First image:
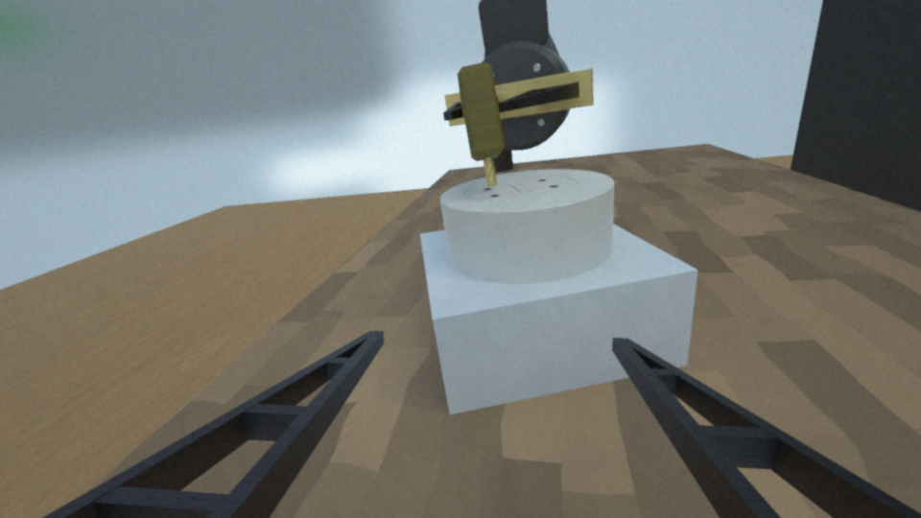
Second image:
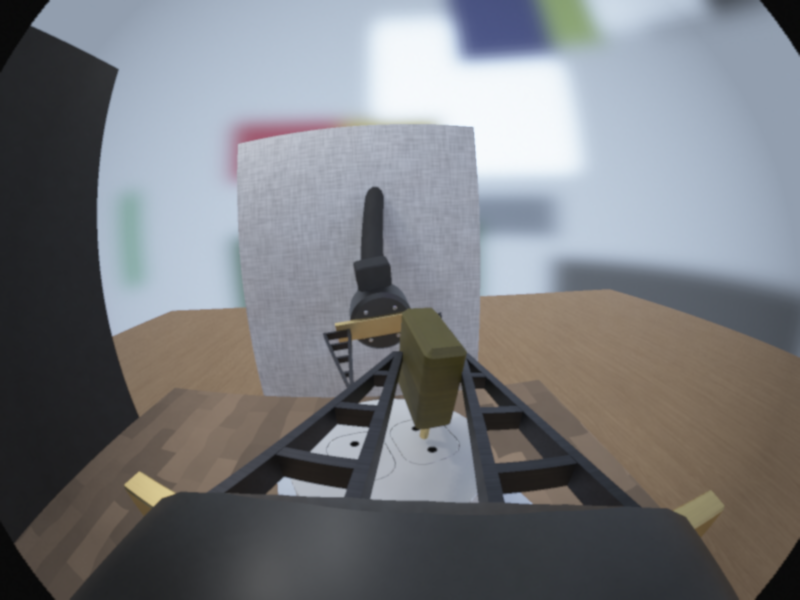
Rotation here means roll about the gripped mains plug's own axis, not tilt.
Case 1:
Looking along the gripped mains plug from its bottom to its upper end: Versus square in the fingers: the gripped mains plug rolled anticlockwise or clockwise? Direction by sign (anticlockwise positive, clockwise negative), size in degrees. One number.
-19.4
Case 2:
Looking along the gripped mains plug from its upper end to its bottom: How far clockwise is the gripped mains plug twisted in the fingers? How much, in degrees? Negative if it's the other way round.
-19.4
